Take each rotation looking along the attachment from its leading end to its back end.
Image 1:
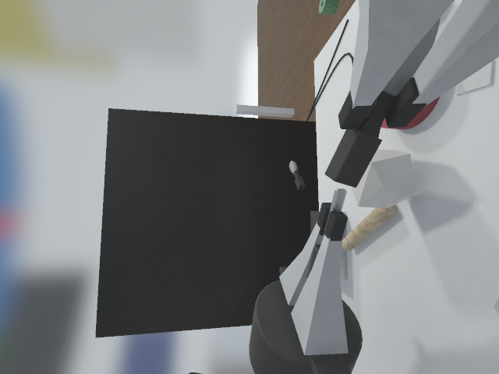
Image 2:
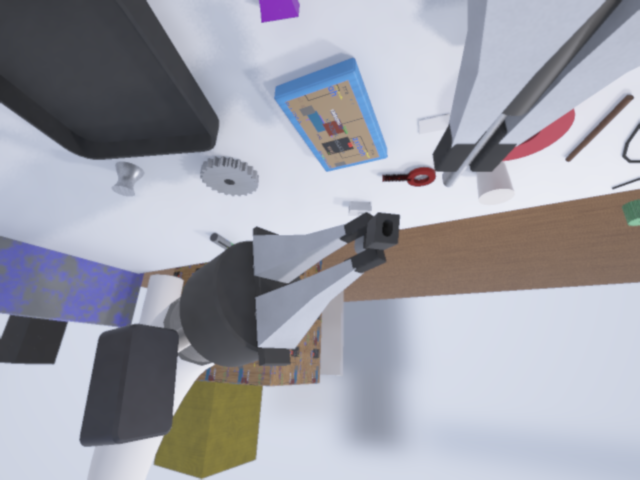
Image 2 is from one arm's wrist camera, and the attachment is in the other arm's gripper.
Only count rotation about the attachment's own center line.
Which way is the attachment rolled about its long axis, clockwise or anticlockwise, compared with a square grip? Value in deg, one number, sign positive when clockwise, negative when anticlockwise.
15
